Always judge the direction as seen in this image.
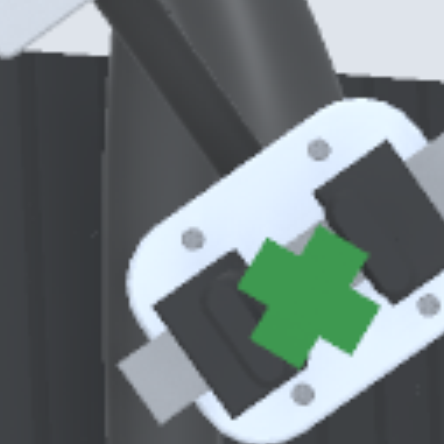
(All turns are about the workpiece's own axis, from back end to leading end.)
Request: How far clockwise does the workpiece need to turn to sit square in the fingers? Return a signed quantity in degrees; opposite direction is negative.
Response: +24
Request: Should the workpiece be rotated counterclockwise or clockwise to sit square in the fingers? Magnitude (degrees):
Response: clockwise, 24 deg
